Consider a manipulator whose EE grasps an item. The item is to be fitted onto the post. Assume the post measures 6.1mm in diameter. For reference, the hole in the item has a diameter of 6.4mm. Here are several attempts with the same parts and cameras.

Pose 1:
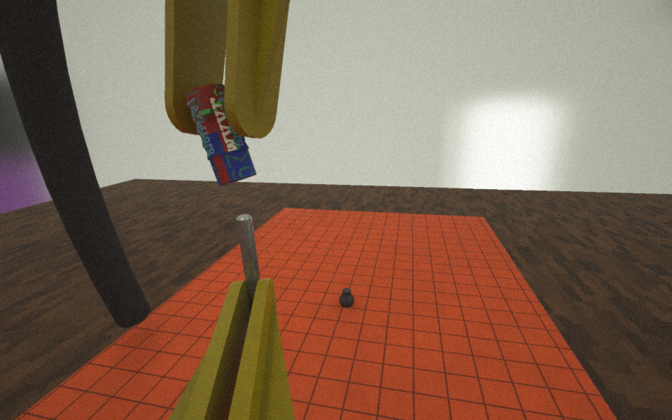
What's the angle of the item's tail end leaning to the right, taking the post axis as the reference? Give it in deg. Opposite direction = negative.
-11.0
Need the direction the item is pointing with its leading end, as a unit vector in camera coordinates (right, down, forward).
[0.30, 0.94, 0.14]

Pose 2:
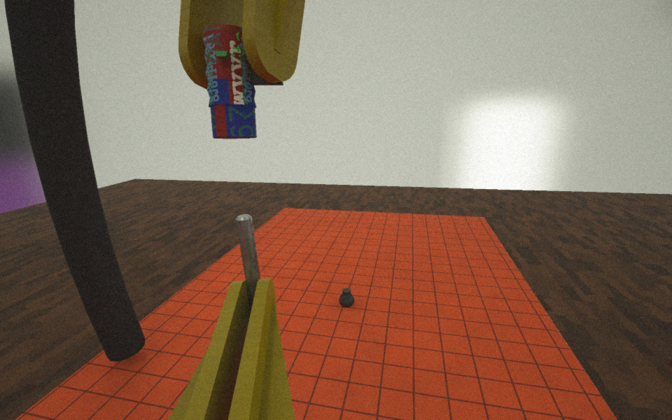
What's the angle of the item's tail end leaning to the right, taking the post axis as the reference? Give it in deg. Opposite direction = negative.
+4.3
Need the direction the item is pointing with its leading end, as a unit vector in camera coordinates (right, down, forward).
[0.02, 0.98, 0.18]
